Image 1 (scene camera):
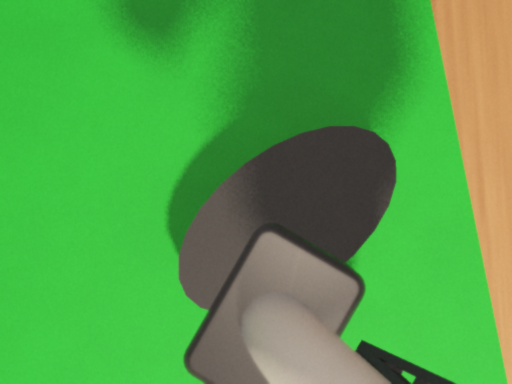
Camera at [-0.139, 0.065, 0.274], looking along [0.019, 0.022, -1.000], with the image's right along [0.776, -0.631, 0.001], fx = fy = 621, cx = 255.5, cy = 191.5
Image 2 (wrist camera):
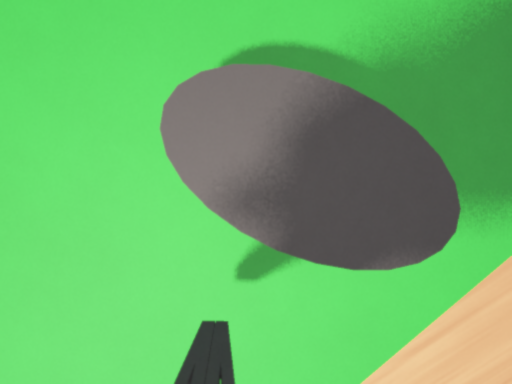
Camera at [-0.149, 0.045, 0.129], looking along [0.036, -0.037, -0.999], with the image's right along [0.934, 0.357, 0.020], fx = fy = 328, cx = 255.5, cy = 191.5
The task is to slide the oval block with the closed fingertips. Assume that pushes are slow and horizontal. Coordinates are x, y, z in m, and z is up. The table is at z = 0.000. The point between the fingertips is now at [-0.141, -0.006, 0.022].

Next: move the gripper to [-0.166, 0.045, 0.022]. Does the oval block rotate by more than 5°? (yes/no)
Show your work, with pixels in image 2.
The push goes from [215, 327] to [198, 157].
In image 2, it goes mostly up.
The center of mass is at [305, 170]. Projected to the push's height, it's at [309, 169].
The push's line passes left of the center of mass.
Pushing up, left of the center of mass, turns it clockwise.
Answer: yes

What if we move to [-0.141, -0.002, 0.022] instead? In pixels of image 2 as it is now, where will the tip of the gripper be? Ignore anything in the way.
[220, 314]
